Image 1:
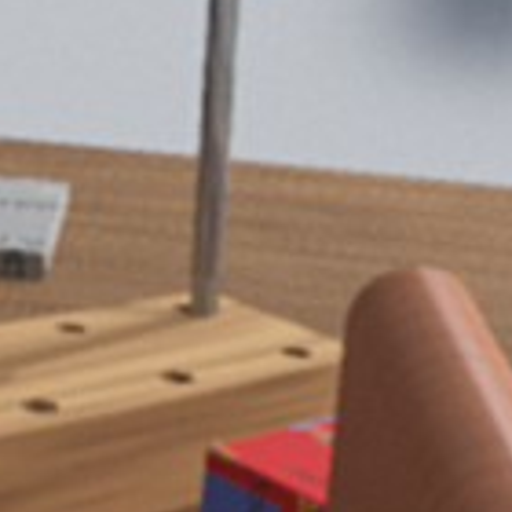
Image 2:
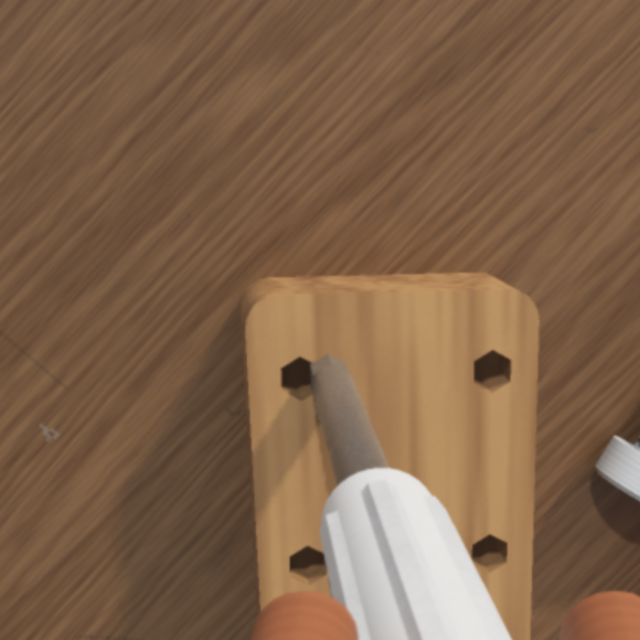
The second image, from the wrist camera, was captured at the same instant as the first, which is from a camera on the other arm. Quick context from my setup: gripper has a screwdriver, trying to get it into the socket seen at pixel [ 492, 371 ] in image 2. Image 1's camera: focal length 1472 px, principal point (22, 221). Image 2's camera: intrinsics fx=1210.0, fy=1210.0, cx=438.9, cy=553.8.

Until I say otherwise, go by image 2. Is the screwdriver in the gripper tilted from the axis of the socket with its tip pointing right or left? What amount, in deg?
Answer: Right, 1.6°
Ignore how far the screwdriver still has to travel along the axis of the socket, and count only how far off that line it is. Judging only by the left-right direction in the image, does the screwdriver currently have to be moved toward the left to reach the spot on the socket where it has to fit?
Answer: No
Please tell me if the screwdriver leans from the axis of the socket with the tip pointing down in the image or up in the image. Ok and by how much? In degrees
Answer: Up, 1.4°
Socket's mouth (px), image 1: (296, 352)
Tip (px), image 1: (203, 312)
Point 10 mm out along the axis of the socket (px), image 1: (301, 311)
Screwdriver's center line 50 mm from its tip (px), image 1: (216, 112)
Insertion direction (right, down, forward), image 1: [-0.07, 0.97, 0.24]
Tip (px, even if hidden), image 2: (328, 373)
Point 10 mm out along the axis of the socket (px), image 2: (504, 382)
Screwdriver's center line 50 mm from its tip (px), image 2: (353, 448)
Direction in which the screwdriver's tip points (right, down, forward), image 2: [-0.16, -0.36, 0.92]
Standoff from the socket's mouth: 0 mm
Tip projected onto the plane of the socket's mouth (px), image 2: (327, 373)
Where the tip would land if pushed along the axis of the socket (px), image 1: (203, 313)
